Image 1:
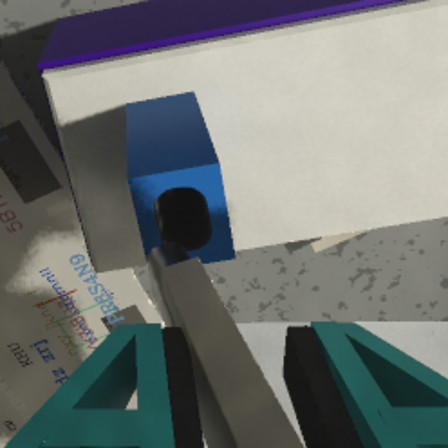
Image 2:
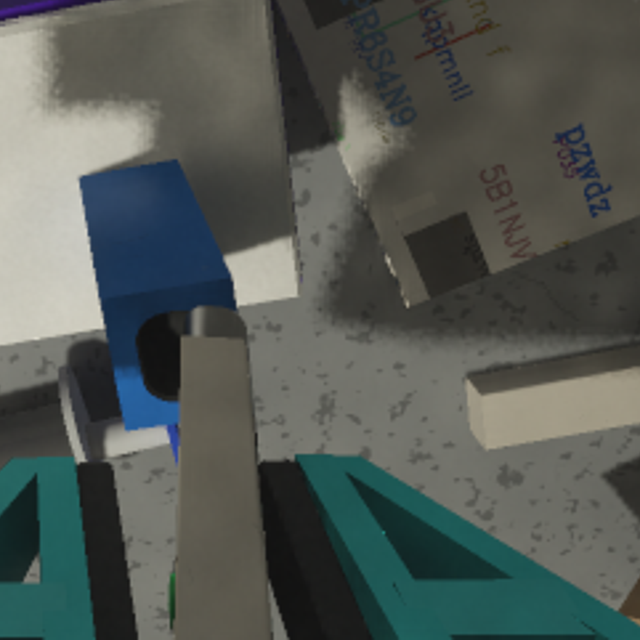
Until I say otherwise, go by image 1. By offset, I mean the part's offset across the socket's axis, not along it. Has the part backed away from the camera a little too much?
Yes
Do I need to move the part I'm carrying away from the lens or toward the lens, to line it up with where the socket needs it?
I need to move it toward the lens.
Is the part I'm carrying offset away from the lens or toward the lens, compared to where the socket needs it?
It's offset away from the lens.
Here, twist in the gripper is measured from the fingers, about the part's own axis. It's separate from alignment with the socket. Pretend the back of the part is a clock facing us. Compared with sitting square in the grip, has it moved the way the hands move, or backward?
It has moved backward, 7°.
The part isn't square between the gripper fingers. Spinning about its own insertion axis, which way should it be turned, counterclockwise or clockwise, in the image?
clockwise
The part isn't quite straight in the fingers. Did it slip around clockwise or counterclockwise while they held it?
It slipped around counterclockwise, 7 degrees.
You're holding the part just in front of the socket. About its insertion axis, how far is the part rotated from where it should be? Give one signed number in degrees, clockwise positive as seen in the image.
+3°
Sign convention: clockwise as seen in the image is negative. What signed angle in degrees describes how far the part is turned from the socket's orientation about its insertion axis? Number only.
-3
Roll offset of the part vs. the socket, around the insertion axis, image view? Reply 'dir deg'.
cw 3
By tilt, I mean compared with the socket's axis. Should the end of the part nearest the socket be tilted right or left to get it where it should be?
right
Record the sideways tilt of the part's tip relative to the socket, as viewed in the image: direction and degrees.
Left, 14°
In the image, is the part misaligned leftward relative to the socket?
Yes
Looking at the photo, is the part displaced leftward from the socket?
Yes
